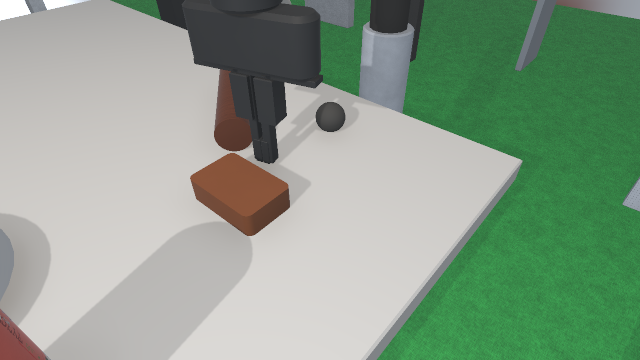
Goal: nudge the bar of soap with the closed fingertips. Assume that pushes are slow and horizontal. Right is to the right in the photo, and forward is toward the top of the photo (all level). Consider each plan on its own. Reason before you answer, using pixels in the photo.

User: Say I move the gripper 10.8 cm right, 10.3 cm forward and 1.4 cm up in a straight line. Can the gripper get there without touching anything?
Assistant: Path of the gripper's tip: (266, 158) to (361, 98)
Height above the table: 0.6 cm to 2.1 cm
After 6.9 cm, a finger hits the ball at (322, 122).
Answer: No.

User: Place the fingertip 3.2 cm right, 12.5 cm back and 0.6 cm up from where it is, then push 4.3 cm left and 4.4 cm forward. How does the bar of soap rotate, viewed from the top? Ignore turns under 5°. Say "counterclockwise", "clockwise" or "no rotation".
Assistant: Center of mass: (240, 191)
Path: (288, 246) to (243, 208)
Looking along the push, its line passes 1.1 cm left of the center of mass.
Pushing on the left turns it clockwise.
Answer: clockwise

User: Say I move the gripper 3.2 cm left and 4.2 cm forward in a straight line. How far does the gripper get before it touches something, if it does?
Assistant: Path of the gripper's tip: (266, 158) to (242, 136)
Height above the table: 0.6 cm to 0.6 cm
After 1.9 cm, a finger hits the rod at (249, 125).
Answer: About 1.9 cm

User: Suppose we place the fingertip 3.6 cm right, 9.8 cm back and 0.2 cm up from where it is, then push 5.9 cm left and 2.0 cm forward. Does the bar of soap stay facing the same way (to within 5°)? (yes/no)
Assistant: Center of mass: (240, 191)
Path: (296, 224) to (232, 208)
Looking along the push, its line passes 1.9 cm left of the center of mass.
Pushing on the left turns it clockwise.
Answer: no

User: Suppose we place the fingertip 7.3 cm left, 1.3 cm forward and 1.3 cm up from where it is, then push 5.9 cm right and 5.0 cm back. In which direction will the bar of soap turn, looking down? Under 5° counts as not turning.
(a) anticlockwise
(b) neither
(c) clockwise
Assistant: Center of mass: (240, 191)
Path: (198, 142) to (246, 171)
Looking along the push, its line passes 1.9 cm left of the center of mass.
Pushing on the left turns it clockwise.
Answer: c
